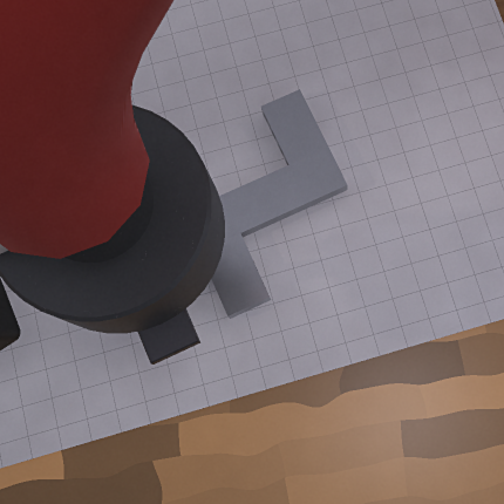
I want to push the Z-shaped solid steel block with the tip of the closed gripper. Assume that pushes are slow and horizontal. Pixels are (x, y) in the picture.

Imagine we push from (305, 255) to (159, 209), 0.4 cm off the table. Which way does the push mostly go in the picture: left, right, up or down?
left

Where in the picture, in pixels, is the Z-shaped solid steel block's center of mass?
(265, 201)

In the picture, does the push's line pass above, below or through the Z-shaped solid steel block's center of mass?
Below it

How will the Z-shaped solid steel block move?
It slides, and turns clockwise by about 40° (seen from above).
